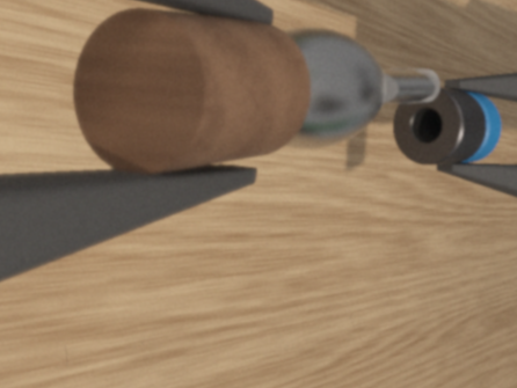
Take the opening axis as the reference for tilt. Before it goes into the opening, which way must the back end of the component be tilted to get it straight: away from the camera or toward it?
The back end must be tilted 4° away from the camera.
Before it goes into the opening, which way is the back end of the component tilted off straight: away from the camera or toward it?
The back end is tilted 4° toward the camera.
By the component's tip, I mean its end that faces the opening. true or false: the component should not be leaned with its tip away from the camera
true
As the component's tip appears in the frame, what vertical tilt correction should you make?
Tip tilted down
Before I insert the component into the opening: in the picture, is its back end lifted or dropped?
Dropped
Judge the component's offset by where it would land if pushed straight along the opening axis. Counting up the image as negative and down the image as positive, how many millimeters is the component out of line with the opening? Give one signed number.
-8.5 mm
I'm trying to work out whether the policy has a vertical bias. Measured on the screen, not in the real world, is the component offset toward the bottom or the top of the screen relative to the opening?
Top
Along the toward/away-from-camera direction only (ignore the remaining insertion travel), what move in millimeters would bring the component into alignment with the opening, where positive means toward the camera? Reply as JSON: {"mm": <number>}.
{"mm": -2.9}
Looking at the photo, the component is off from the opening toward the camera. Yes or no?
Yes
